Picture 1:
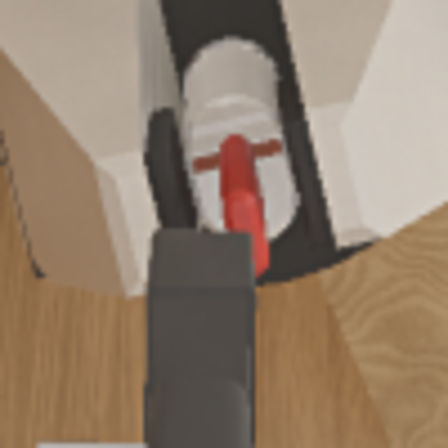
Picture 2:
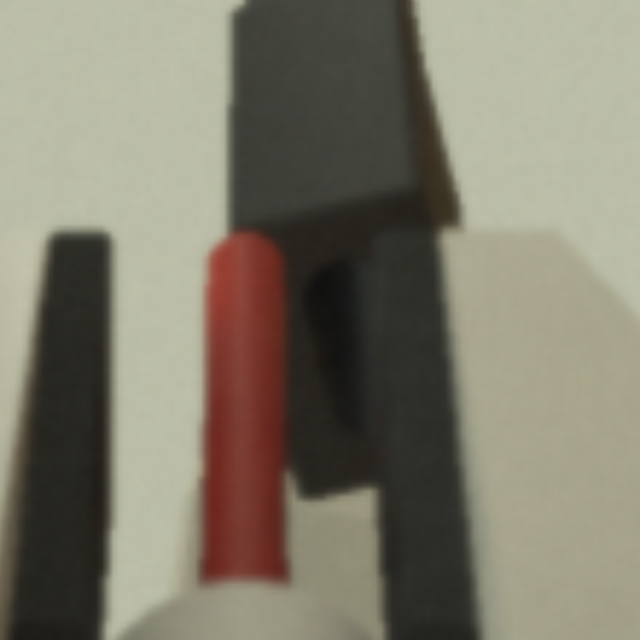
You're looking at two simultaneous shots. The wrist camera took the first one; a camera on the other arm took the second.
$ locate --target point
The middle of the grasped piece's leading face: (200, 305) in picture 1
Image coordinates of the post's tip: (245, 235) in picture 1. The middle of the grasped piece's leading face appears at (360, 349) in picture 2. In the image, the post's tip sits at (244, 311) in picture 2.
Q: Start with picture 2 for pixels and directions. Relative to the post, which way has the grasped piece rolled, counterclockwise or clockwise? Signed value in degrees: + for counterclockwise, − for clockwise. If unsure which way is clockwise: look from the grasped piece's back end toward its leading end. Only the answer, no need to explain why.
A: -14

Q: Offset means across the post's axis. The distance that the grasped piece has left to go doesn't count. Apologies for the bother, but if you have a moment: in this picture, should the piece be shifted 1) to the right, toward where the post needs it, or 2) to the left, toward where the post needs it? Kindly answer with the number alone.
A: 2

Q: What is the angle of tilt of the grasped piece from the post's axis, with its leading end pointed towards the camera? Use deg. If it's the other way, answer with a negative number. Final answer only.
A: 0

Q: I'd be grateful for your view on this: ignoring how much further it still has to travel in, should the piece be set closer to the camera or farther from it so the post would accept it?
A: closer

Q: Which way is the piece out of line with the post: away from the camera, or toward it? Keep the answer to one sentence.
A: It is out of line away from the camera.
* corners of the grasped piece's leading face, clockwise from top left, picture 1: (151, 228), (252, 229), (250, 381), (149, 380)
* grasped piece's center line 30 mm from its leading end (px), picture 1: (199, 402)
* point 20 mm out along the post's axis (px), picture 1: (248, 289)
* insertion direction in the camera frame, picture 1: [-0.02, -0.11, 0.99]
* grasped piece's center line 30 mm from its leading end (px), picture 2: (341, 32)
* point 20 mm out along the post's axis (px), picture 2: (244, 85)
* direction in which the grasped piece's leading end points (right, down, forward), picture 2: [0.00, 0.21, -0.98]
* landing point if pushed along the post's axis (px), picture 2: (363, 403)
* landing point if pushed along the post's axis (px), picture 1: (201, 293)

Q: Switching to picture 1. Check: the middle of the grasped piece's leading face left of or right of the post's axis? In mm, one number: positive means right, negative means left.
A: -3.4

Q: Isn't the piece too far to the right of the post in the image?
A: No

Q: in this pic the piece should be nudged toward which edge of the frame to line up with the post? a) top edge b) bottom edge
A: a

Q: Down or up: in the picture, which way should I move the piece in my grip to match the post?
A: up
